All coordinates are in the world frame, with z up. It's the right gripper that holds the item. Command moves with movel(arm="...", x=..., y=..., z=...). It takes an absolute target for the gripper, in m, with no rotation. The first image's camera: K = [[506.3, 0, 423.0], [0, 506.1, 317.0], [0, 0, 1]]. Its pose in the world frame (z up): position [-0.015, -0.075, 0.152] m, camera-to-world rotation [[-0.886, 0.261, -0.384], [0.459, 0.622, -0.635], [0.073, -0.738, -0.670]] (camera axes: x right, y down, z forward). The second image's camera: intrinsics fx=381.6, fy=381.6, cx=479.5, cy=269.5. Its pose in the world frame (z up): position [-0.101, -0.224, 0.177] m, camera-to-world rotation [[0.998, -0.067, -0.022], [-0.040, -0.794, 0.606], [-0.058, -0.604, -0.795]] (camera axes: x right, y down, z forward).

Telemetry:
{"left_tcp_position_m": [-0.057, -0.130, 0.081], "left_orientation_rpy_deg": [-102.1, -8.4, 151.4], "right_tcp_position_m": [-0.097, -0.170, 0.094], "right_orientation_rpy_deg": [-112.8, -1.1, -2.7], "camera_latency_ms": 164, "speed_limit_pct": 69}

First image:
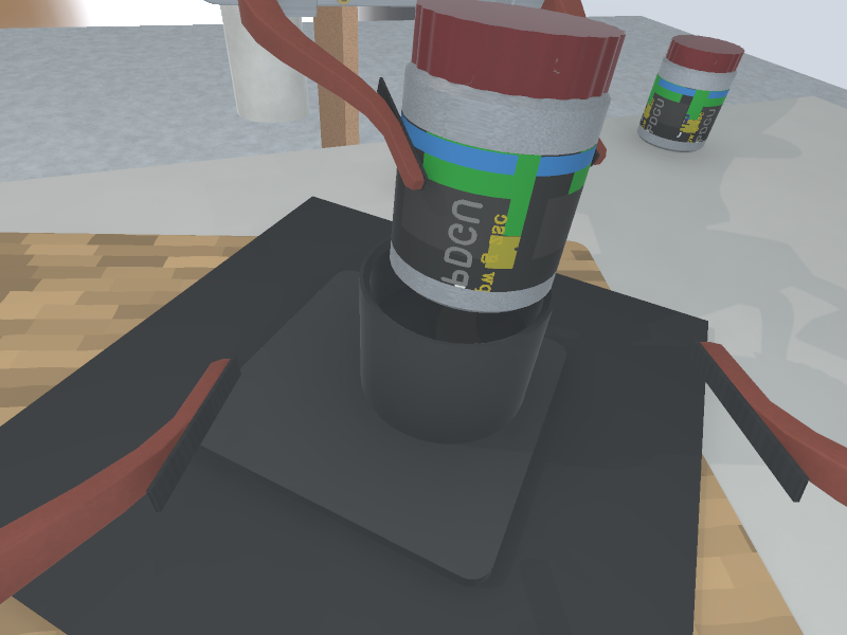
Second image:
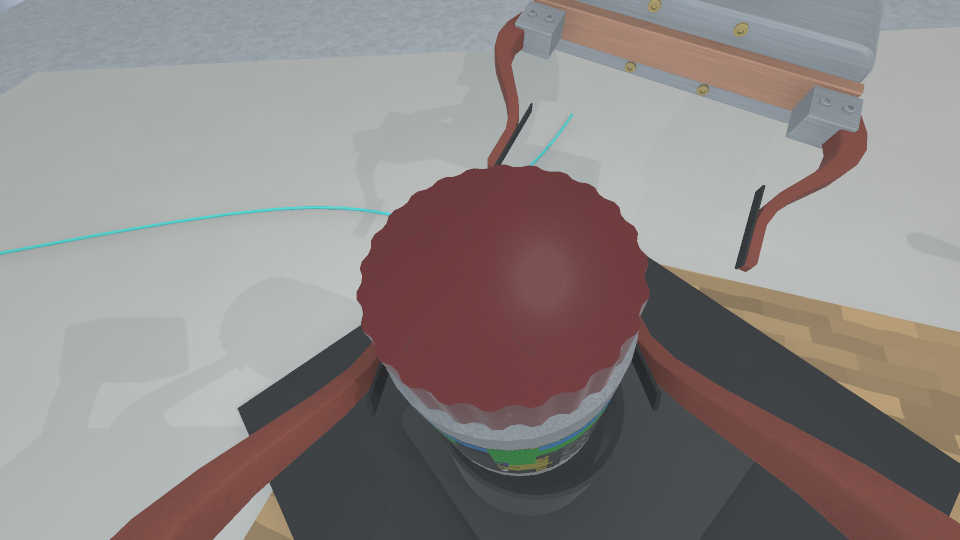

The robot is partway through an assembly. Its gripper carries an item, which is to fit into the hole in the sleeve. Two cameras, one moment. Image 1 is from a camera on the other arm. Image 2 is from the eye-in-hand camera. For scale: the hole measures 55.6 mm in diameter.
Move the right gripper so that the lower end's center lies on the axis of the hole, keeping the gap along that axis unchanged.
movel(arm="right", x=-0.093, y=-0.170, z=0.094)
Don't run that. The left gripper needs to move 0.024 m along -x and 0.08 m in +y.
movel(arm="left", x=-0.081, y=-0.050, z=0.081)
